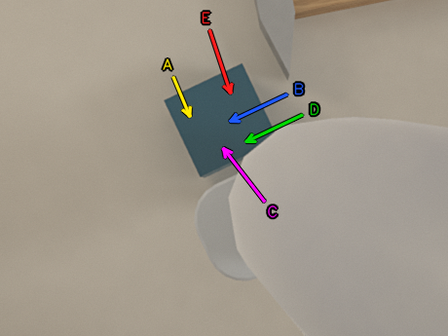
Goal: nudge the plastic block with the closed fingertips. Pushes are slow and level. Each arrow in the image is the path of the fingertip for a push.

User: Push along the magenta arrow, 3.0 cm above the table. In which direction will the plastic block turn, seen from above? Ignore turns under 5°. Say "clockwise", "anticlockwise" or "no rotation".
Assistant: clockwise
